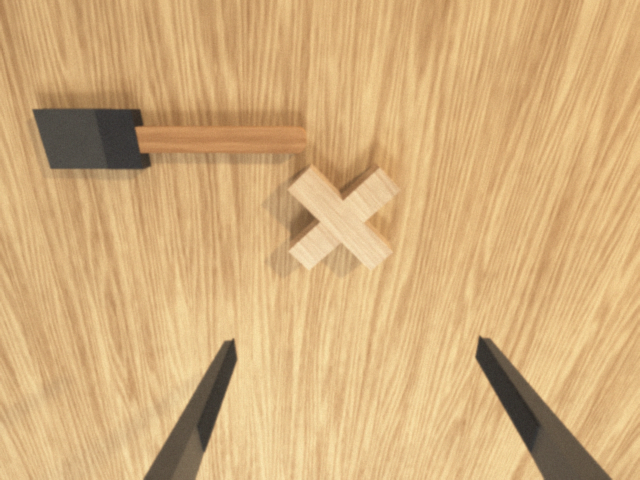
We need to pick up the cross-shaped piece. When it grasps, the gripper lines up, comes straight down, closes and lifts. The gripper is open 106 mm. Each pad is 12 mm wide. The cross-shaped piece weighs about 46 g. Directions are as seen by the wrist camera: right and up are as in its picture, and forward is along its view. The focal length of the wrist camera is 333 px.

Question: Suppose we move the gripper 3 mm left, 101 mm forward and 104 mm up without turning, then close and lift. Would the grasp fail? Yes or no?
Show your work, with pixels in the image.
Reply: Open fingertips: (265, 165) and (408, 161)
Their height above the table: 9 mm
Way in: clear.
The fingers overlap it by 11 mm from their tips.
They meet a corner or a slope.
That's too steep for friction to hold.
Answer: Yes
